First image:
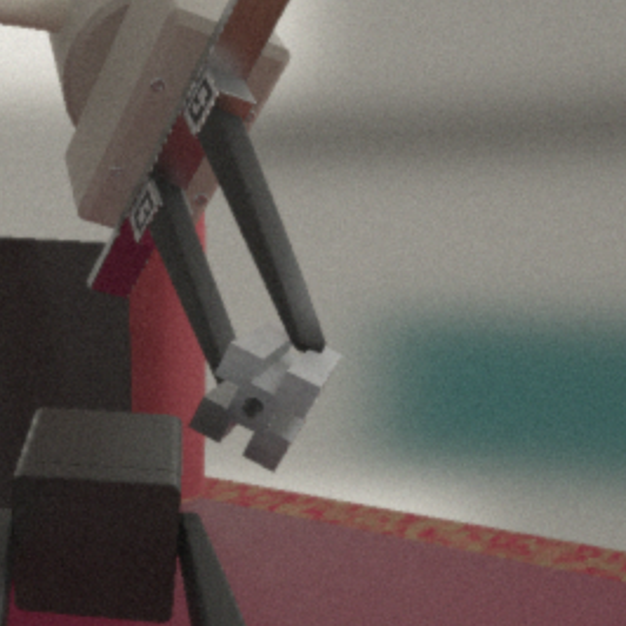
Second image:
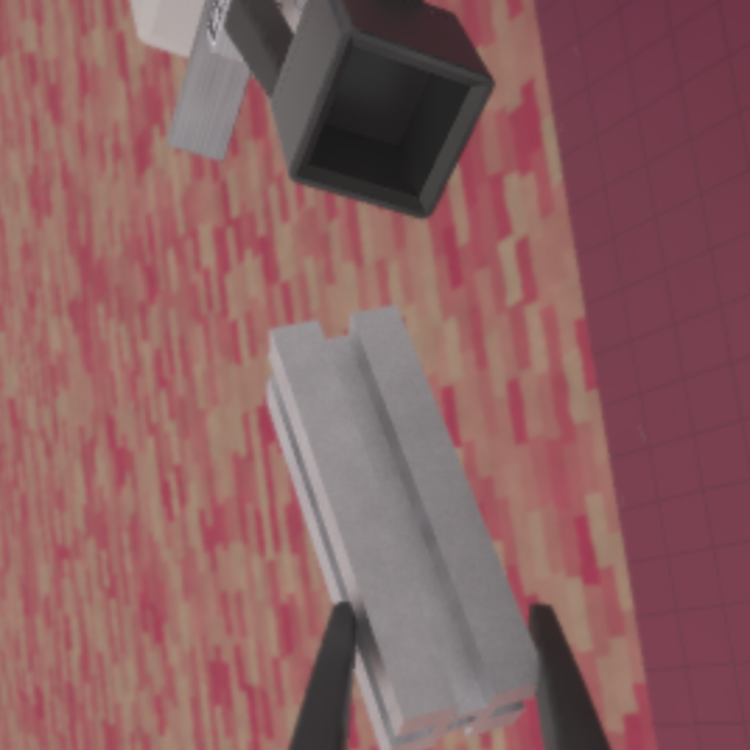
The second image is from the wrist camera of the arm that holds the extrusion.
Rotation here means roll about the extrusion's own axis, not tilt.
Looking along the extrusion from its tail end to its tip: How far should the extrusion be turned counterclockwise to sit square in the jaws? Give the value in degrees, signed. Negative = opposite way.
8
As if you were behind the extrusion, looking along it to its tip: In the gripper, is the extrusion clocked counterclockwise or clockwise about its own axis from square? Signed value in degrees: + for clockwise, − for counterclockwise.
8
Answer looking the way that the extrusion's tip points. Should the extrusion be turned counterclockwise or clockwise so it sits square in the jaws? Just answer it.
Counterclockwise
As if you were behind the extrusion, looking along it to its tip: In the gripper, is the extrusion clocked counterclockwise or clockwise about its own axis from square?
Clockwise
